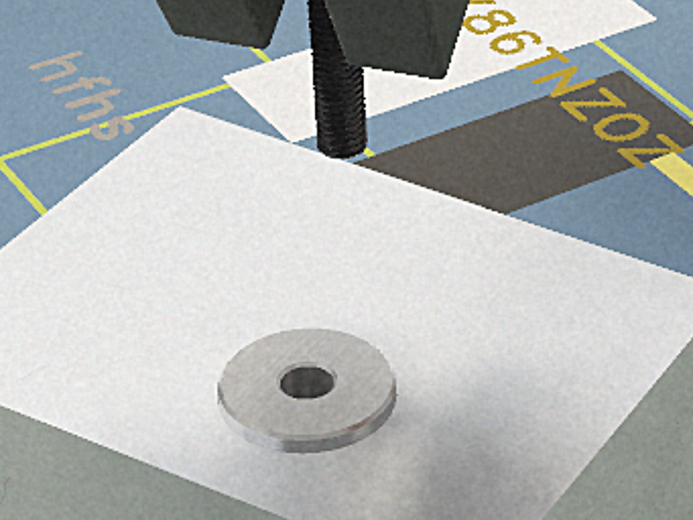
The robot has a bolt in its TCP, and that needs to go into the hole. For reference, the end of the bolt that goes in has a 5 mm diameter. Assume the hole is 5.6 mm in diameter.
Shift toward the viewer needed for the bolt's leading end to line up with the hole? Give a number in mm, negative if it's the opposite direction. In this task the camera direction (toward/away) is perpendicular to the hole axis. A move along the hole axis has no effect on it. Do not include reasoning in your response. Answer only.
-6.8
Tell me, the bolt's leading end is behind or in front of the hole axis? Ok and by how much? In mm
in front, 6.8 mm
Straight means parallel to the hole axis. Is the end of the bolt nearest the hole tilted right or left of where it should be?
right
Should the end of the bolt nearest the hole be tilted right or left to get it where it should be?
left
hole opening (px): (307, 380)
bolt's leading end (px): (342, 146)
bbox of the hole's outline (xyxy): [280, 363, 333, 396]
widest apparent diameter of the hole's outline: 54 px
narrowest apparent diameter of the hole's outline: 33 px
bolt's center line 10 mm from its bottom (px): (337, 58)
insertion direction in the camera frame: [-0.03, 0.87, 0.49]
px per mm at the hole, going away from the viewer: 6.0
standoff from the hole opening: 33.7 mm
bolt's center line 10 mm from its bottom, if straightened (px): (341, 58)
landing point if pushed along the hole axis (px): (347, 420)
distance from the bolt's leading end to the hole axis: 7.9 mm
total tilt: 2°
